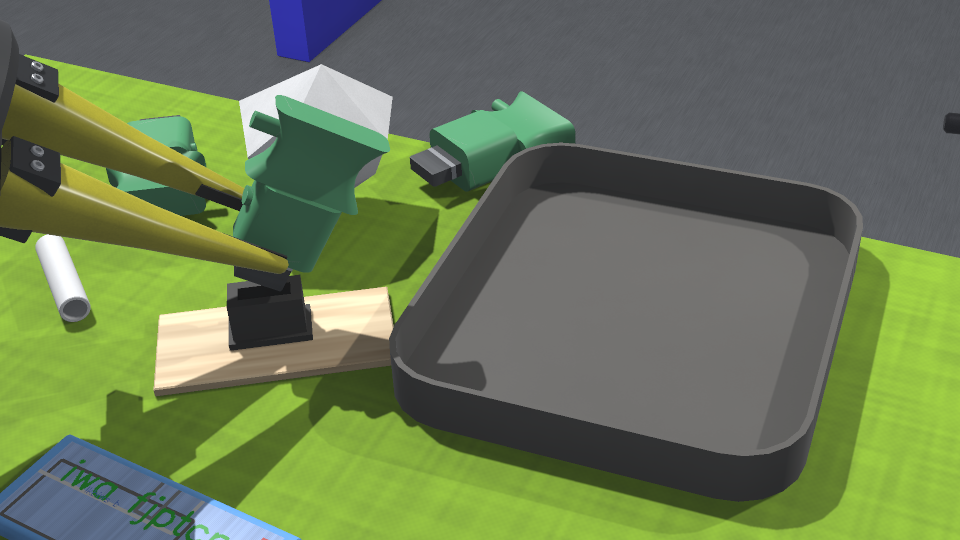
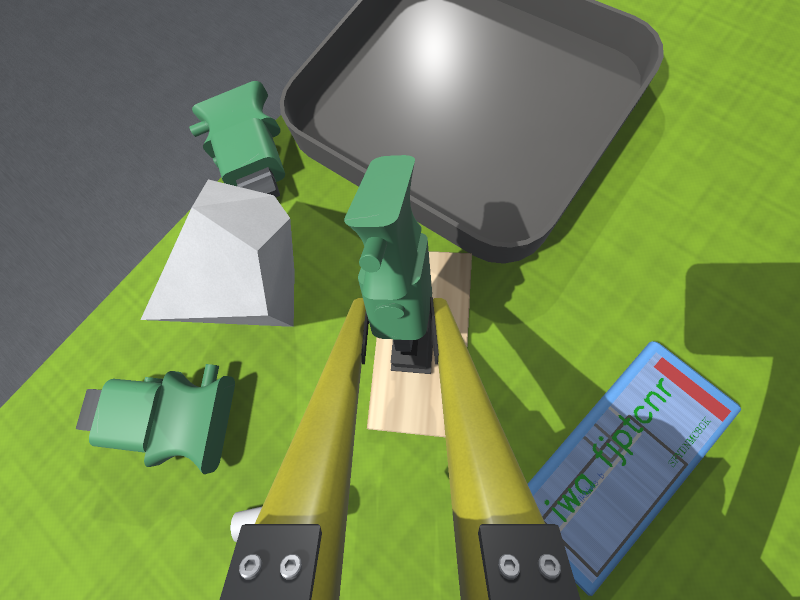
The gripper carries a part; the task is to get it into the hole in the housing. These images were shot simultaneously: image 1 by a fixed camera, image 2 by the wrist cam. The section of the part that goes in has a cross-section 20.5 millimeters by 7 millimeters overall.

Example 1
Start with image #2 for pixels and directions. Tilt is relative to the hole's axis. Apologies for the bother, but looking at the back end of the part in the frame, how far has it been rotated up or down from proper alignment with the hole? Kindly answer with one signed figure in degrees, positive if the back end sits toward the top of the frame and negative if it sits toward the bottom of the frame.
+31°
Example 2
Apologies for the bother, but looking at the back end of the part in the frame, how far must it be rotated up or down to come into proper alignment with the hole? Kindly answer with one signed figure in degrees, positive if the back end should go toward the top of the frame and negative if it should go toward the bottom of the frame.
-31°
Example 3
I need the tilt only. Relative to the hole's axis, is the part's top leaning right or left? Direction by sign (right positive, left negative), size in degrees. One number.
-2
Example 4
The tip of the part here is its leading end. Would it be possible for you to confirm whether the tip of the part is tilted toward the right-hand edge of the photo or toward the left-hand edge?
It is tilted toward the right-hand edge.
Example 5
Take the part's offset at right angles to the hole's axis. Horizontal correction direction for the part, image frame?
right
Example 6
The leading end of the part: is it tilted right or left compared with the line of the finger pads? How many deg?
7° right
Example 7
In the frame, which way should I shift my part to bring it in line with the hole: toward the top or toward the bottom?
top
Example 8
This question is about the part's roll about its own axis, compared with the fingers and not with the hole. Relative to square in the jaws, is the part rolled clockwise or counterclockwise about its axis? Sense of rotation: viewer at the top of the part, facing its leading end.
clockwise
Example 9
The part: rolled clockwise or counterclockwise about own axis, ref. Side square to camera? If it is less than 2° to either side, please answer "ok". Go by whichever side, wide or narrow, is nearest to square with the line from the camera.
clockwise
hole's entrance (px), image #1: (264, 291)
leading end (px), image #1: (257, 279)
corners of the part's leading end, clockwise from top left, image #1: (234, 267), (279, 282), (280, 291), (234, 276)
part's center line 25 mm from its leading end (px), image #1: (281, 229)
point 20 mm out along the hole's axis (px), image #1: (256, 251)
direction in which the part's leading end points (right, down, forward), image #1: [-0.46, 0.79, 0.41]
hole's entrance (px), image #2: (410, 332)
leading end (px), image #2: (406, 334)
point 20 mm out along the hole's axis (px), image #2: (406, 324)
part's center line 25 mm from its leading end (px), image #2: (400, 295)
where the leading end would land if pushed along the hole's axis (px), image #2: (407, 336)
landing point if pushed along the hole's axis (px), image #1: (259, 290)
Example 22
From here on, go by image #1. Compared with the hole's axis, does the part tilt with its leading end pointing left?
yes
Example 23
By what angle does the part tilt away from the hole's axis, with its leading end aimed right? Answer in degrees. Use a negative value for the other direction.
-31
